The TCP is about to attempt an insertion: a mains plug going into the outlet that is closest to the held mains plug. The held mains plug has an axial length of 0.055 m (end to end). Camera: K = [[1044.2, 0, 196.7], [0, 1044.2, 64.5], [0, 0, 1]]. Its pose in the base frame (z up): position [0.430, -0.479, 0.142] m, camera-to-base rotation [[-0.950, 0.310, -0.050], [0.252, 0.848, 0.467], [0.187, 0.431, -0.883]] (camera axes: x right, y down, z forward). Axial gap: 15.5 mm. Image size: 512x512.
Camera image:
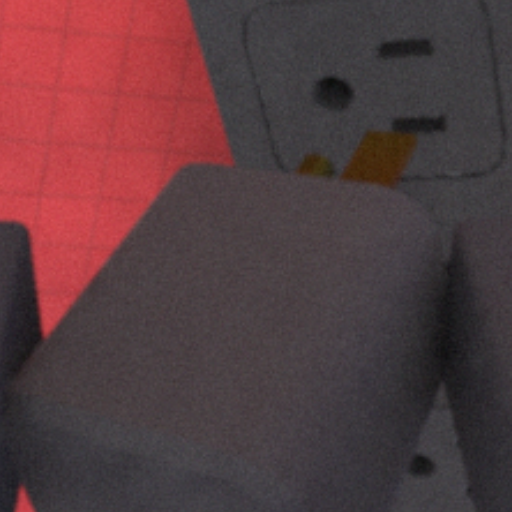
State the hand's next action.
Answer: Tilt the mains plug's back end 12° right and 5° towards the camera, pivoting on its tip. Turn it 2° counterclockwise, as seen from its back end. Shift the mains plug 0.6 mm left and 2.0 mm towards the camera. Then guide it straight in.
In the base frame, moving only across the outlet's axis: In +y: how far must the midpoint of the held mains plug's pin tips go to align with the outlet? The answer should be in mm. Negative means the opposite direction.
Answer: -2.1
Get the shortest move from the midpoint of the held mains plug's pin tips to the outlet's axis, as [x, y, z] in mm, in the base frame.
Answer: [-0.1, -2.1, 0.0]
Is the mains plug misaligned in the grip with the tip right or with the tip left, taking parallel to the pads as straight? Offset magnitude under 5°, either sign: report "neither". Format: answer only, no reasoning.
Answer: right
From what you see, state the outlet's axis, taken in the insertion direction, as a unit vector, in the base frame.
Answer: [-0.45, 0.00, -0.89]
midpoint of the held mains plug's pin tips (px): (362, 171)
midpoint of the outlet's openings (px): (374, 92)
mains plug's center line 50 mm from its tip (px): (180, 487)
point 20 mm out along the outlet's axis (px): (355, 179)
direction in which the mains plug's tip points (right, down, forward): [0.46, -0.53, 0.71]
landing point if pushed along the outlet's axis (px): (376, 104)
